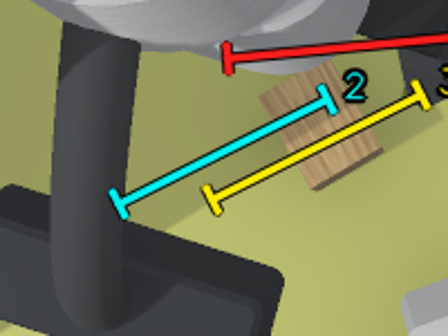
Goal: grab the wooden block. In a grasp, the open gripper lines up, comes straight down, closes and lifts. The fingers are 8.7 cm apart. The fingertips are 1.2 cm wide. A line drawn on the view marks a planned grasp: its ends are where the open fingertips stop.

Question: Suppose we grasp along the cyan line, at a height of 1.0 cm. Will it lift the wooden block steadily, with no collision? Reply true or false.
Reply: false
